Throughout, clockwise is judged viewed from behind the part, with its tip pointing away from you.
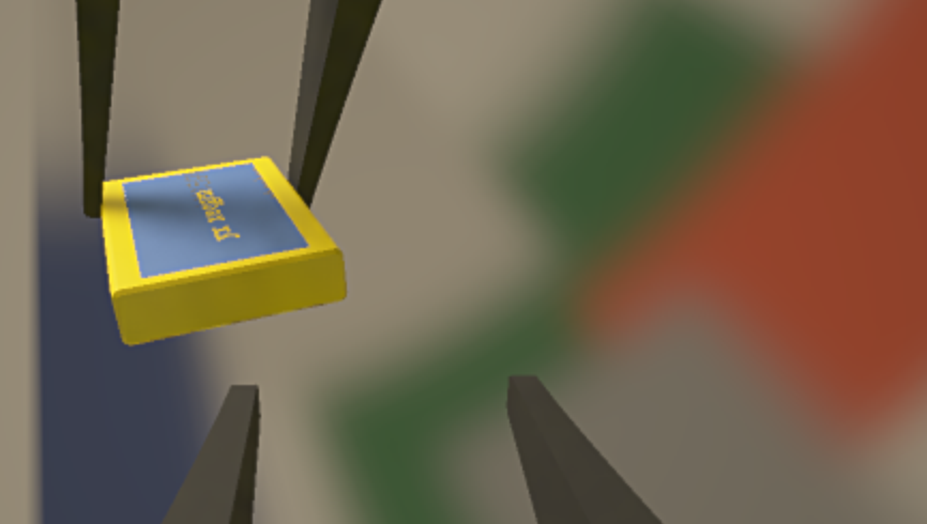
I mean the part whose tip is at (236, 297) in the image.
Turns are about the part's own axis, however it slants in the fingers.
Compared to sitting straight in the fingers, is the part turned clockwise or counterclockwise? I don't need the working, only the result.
clockwise

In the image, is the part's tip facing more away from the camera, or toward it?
toward

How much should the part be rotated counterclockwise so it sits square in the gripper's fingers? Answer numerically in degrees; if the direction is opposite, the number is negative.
16.9
